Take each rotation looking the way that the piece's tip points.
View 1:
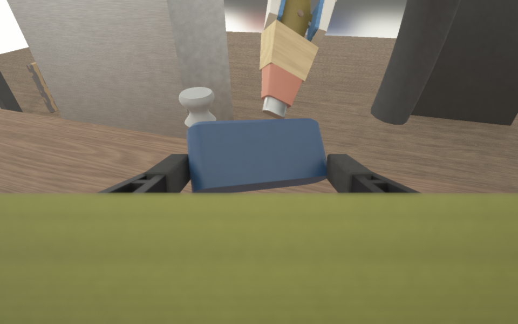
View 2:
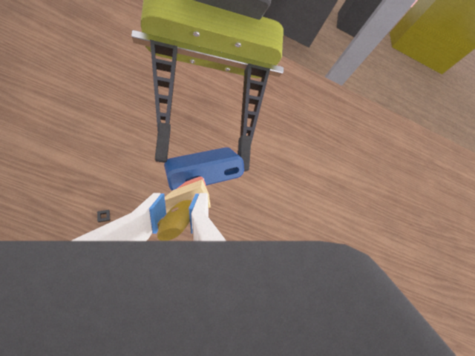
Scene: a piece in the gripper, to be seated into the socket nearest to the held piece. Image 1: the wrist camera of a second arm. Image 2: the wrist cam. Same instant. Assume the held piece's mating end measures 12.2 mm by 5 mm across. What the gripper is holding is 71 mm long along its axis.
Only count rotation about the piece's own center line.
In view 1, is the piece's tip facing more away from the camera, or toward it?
toward
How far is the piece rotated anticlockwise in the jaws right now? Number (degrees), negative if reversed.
21
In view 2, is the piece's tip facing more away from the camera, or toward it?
away
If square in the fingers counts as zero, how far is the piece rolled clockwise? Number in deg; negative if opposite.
-21
